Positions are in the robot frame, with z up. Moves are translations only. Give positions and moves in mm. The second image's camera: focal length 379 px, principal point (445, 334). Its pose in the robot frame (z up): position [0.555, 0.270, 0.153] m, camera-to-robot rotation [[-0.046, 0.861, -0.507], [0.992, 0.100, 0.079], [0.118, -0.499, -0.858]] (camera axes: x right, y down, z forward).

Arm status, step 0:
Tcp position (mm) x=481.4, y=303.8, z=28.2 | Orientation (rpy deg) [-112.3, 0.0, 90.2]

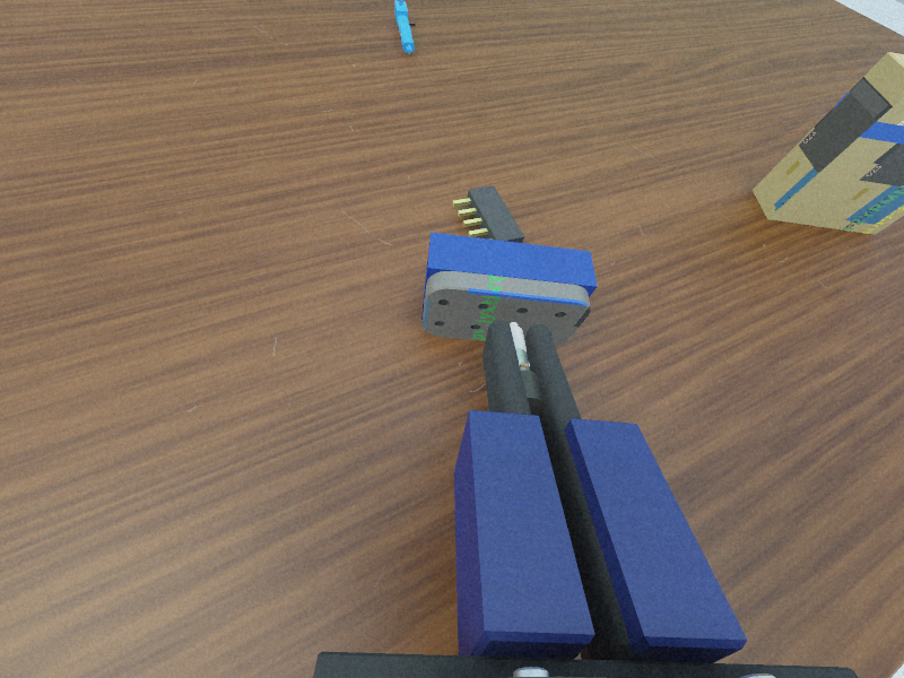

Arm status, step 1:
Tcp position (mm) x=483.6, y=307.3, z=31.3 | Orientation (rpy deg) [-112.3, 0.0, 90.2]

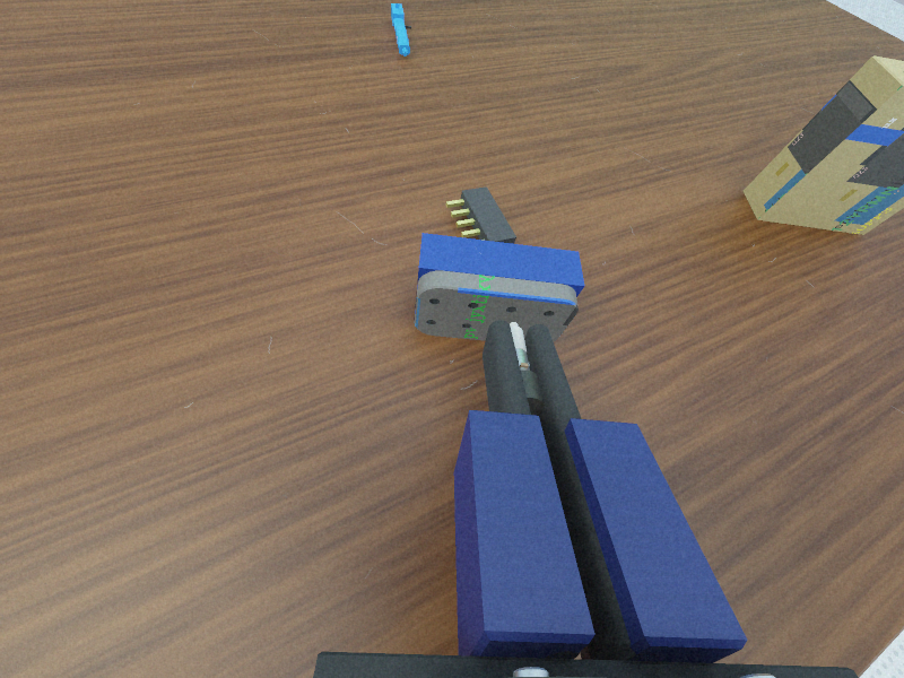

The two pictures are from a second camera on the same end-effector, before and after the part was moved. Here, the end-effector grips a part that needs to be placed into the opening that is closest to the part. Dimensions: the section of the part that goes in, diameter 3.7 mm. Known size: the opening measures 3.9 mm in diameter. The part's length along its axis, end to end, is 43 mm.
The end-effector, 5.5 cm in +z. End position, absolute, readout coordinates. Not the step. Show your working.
Now at x=483.6, y=307.3, z=31.3
Move by x=0.0, y=0.0, z=55.0
x: 483.6 + 0.0 = 483.6
y: 307.3 + 0.0 = 307.3
z: 31.3 + 55.0 = 86.3
=> x=483.6, y=307.3, z=86.3
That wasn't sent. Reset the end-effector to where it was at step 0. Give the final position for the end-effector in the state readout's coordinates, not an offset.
x=481.4, y=303.8, z=28.2
